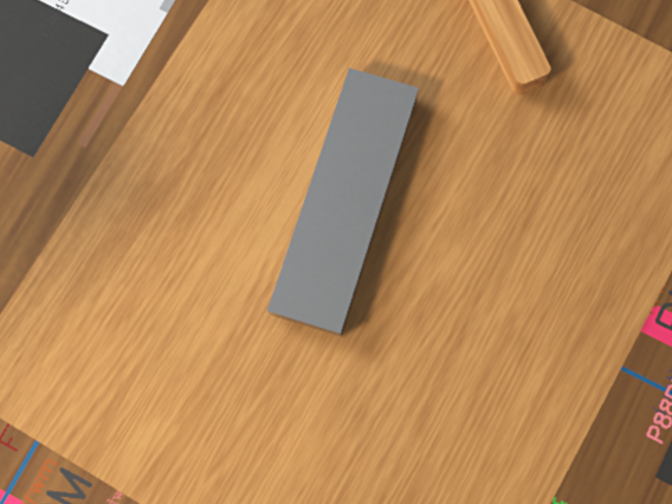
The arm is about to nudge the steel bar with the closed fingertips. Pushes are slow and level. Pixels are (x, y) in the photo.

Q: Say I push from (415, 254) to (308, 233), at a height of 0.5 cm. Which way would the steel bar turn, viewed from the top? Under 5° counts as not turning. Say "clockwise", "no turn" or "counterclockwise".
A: clockwise
